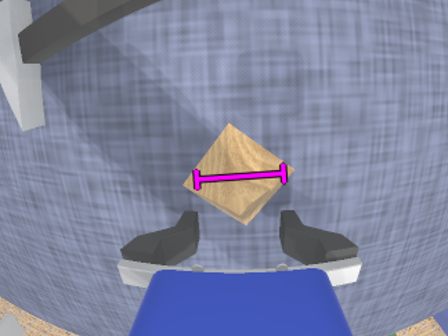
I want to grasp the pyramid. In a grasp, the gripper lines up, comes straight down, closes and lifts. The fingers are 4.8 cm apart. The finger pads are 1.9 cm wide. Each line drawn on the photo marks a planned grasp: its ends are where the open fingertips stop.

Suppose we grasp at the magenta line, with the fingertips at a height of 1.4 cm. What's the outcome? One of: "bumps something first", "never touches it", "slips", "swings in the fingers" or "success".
bumps something first
